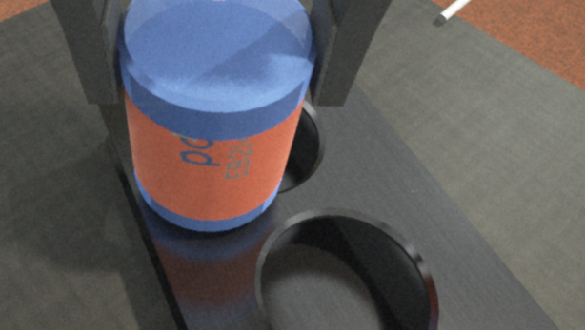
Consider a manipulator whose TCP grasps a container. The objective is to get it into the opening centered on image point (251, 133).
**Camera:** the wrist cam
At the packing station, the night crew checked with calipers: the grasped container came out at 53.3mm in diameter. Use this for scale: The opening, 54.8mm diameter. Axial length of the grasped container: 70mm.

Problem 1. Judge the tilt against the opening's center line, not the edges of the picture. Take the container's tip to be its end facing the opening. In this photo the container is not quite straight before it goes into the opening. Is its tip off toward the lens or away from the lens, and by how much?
Away from the lens, 2°

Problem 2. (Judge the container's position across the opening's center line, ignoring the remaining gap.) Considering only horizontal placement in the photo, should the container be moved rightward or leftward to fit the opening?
It should be moved rightward.

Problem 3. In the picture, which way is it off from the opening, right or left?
left

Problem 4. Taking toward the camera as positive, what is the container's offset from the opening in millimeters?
21.9 mm
